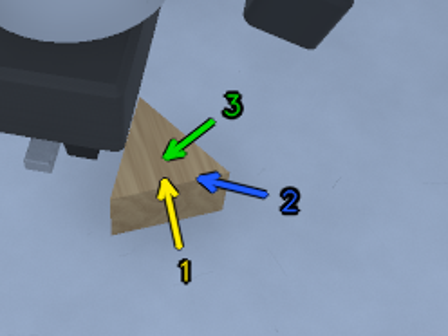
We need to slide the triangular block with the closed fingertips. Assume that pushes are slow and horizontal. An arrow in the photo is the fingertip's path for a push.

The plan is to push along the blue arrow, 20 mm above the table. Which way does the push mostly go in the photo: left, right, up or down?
left

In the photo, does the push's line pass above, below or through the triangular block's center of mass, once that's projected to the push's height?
Through it

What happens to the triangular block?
It slides along with almost no turn.
